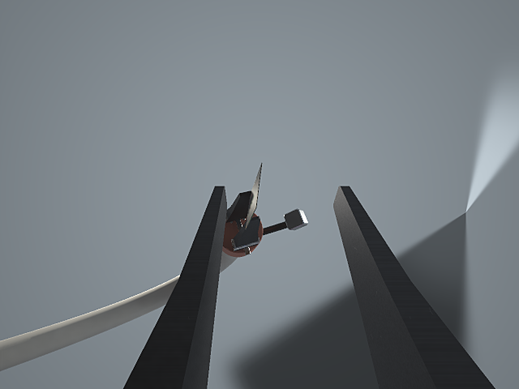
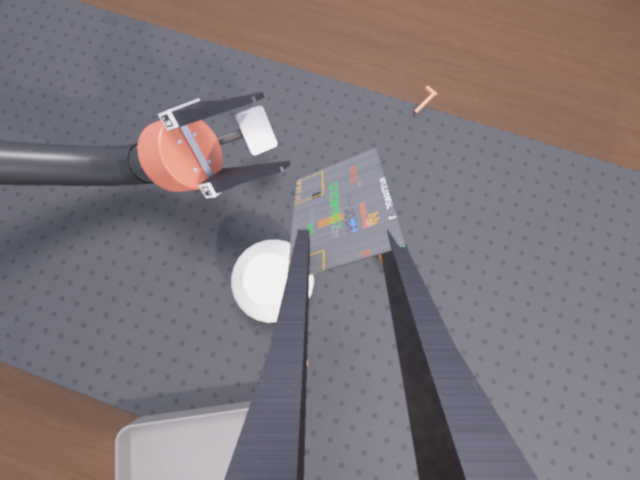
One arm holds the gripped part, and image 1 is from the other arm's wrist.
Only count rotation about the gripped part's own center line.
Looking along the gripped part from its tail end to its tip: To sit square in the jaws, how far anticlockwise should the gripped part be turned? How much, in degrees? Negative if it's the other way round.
-25
